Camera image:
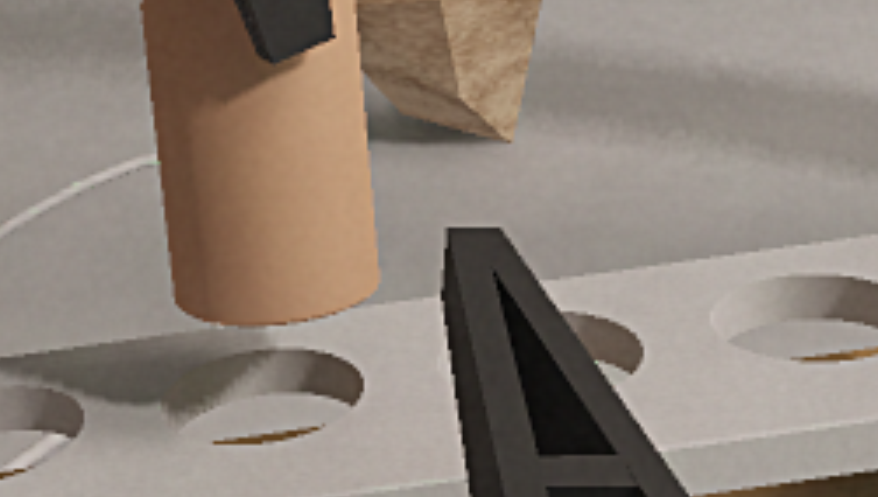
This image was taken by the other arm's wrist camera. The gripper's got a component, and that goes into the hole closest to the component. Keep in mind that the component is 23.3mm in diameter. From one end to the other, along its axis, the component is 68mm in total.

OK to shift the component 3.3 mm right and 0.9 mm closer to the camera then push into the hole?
Not yet. That move goes the wrong way. Swing the component's rear end 4.4° closer to the camera, pivoting on its lower end. Move the component 3.3 mm left and 0.9 mm closer to the camera. Then push it straight in.
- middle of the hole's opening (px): (261, 394)
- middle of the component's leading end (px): (277, 291)
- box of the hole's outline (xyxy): [160, 348, 364, 444]
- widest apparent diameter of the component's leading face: 197 px
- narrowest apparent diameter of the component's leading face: 64 px
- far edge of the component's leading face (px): (272, 261)
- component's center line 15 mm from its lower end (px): (264, 163)
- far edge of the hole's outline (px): (256, 350)
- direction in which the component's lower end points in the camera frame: [0.10, 0.97, 0.21]
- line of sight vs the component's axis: 71.0°
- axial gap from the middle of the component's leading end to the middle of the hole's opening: 11.9 mm
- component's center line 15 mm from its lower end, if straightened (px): (261, 166)
